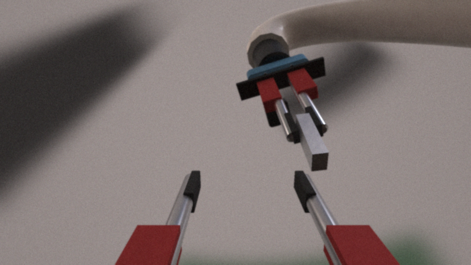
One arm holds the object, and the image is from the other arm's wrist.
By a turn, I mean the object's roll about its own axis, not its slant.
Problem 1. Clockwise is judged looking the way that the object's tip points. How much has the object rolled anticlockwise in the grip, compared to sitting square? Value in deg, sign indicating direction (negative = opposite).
10
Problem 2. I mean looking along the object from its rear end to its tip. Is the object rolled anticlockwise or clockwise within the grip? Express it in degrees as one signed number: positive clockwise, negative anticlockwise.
-10
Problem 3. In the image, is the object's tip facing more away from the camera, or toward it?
Toward
